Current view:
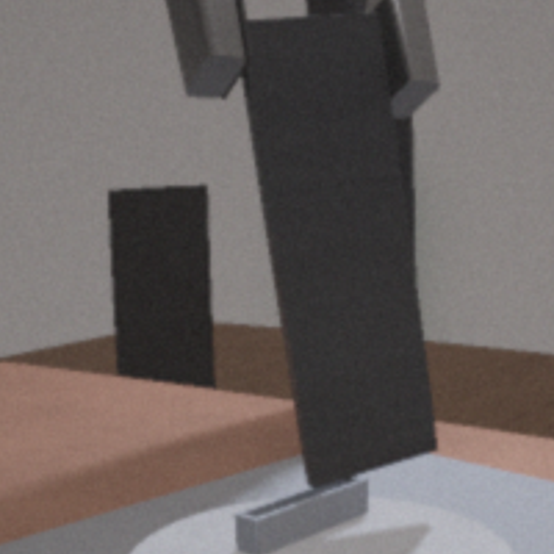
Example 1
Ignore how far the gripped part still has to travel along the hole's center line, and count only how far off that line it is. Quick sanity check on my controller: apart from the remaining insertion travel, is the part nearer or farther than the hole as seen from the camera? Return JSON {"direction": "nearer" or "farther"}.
{"direction": "farther"}
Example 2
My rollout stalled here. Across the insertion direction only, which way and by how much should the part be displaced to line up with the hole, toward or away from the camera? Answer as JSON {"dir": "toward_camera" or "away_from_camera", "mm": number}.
{"dir": "toward_camera", "mm": 6}
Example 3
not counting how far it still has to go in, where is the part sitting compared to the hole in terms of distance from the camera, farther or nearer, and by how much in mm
farther, 6 mm
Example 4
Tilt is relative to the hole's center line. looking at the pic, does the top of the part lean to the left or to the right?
left
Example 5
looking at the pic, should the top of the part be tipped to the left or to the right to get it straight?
right
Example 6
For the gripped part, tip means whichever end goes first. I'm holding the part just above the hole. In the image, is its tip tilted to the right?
Yes
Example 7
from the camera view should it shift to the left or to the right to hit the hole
to the left
